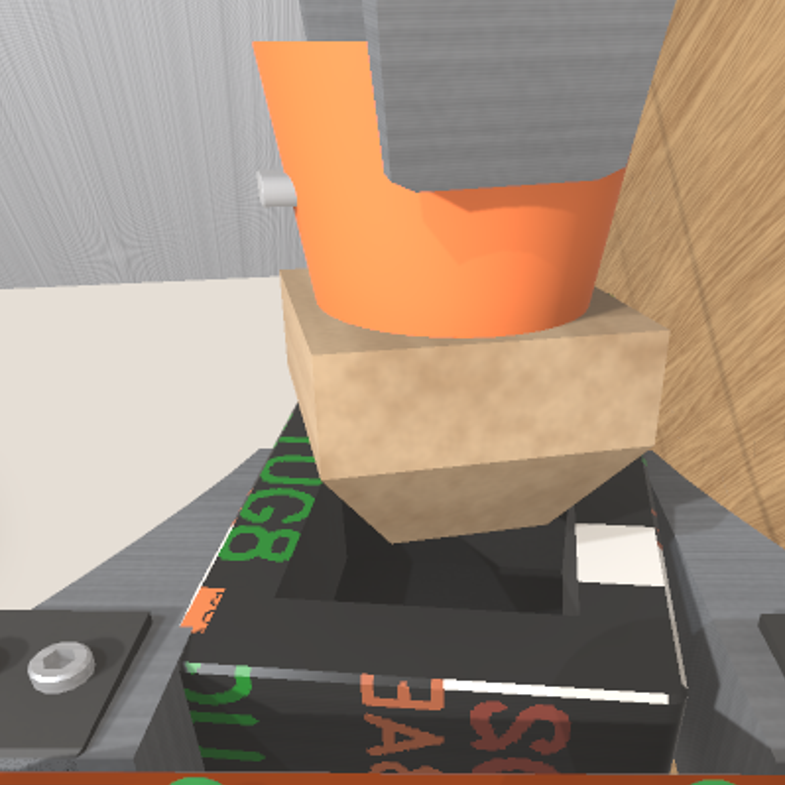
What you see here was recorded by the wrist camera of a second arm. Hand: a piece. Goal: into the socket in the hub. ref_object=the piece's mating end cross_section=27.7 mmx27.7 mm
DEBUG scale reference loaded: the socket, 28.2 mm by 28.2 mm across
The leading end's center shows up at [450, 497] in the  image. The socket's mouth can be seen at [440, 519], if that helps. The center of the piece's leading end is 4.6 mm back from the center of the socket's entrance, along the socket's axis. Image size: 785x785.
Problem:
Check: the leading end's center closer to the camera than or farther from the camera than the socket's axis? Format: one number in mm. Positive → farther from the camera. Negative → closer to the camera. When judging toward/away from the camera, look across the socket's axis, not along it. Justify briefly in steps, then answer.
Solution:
Leading end at [450, 497], socket at [440, 519]
Gap along the axis ≈ 4.6 mm
Pushed straight in, it lands at [450, 535]
Its miss has a component of 16.1 px closer to the camera
Scale that way ≈ 5.57 px/mm
Offset = 16.1 / 5.57 = 2.9 mm
Answer: -2.9
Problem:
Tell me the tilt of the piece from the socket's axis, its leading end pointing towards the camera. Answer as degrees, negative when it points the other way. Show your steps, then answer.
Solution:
If it were straight, the piece would be seen about 57° from end-on
It's seen about 63° from end-on
Its tail end leans 63 - 57 = 6° farther from the camera, so its leading end points closer to the camera
Answer: 6
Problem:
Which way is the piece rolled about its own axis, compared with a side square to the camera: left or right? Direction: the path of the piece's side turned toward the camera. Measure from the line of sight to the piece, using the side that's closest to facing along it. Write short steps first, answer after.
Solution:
Across its leading end, its midline runs from [376, 506] to [521, 489]
Square to the camera, that would run from [375, 497] to [525, 498]
So it's rolled about 15° right
Answer: Right
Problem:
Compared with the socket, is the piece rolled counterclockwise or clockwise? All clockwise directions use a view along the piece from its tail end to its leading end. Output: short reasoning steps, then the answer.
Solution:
Across its leading end, its midline runs from [376, 506] to [521, 489]
Matched to the socket, that would run from [376, 494] to [525, 501]
So it's rolled about 20° counterclockwise
Answer: Counterclockwise
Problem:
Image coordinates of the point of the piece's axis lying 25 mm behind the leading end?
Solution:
[452, 236]
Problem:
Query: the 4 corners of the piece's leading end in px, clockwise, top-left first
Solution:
[363, 474], [499, 459], [547, 524], [391, 543]
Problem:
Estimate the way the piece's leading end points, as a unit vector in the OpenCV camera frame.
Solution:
[-0.01, 0.87, 0.49]
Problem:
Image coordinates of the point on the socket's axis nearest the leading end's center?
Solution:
[440, 482]
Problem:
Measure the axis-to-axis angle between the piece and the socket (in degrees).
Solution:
6°
